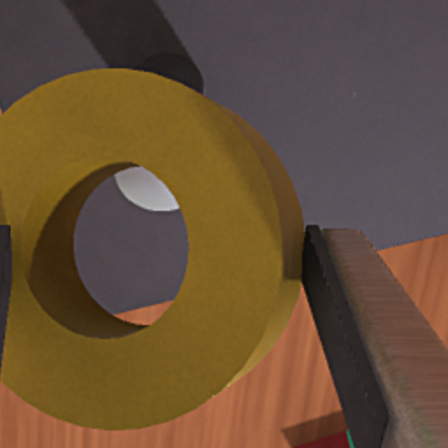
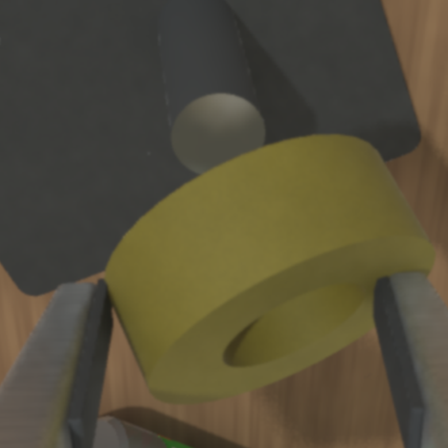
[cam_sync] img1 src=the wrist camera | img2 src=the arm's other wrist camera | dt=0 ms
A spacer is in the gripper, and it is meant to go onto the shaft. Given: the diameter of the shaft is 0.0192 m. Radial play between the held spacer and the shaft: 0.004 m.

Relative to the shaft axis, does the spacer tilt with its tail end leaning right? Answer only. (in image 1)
No

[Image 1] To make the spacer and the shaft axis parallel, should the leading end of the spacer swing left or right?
Left

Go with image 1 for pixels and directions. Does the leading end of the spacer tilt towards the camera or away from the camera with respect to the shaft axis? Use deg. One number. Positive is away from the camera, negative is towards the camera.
26

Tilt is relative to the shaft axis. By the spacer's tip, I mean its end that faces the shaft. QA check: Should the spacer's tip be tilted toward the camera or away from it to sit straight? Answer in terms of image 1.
The tip should be tilted 26° toward the camera.
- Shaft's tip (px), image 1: (160, 169)
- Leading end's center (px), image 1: (146, 245)
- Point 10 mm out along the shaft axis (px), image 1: (159, 189)
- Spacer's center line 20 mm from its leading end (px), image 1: (101, 247)
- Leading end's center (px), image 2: (245, 230)
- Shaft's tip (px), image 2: (218, 136)
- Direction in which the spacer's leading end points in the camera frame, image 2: [-0.42, -0.84, 0.36]
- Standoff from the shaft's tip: 32.8 mm
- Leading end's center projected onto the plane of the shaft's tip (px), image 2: (225, 136)
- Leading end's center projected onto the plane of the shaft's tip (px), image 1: (153, 168)
